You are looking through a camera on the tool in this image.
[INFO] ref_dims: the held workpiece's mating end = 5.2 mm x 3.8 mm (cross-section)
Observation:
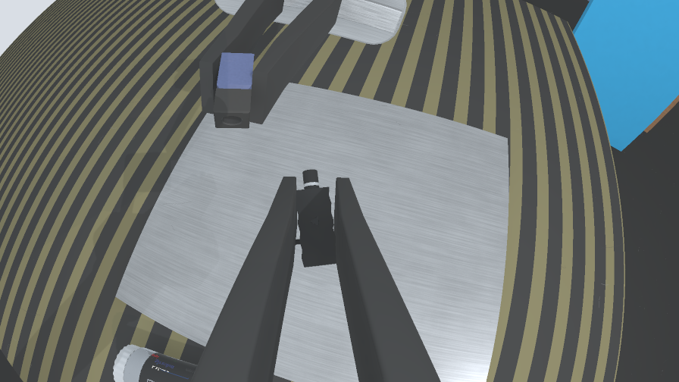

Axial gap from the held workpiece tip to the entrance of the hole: 6 mm
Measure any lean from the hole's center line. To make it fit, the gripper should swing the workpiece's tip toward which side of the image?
Right
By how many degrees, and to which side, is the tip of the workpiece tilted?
2° to the left
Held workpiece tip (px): (309, 171)
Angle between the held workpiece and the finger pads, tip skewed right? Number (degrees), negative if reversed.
-7
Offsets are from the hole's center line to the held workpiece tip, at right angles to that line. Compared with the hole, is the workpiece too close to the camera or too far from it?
Too far
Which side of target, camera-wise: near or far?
Far.
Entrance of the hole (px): (231, 120)
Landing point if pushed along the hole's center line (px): (308, 156)
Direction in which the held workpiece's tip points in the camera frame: [-0.13, -0.96, 0.26]
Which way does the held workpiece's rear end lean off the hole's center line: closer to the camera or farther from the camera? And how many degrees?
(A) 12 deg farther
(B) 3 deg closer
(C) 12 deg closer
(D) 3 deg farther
D
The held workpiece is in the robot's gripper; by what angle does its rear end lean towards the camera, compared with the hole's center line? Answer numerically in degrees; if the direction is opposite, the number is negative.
-3
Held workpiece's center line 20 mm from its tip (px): (316, 228)
